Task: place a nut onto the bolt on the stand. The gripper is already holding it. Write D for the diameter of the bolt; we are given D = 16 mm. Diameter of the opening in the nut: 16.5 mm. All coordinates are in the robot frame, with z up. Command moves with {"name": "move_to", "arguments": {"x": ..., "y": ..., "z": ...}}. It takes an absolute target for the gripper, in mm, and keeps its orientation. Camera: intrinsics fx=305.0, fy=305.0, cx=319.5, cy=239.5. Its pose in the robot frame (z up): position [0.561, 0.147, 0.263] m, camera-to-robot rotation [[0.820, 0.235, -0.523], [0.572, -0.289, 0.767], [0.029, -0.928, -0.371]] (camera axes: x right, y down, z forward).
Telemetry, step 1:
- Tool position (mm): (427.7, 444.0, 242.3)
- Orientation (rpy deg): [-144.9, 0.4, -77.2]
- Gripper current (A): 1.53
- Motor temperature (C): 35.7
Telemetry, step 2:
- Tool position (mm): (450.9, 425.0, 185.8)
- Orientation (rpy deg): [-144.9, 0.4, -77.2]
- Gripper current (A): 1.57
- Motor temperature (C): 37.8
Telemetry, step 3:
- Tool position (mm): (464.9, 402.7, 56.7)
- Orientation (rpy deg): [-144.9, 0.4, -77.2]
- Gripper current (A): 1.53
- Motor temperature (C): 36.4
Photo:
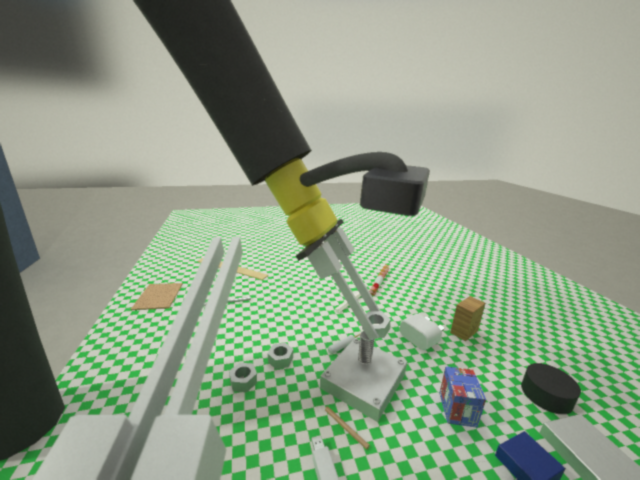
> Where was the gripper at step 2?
(450.9, 425.0, 185.8)
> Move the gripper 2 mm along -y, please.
{"name": "move_to", "arguments": {"x": 464.9, "y": 400.7, "z": 56.7}}
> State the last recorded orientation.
[-144.9, 0.4, -77.2]
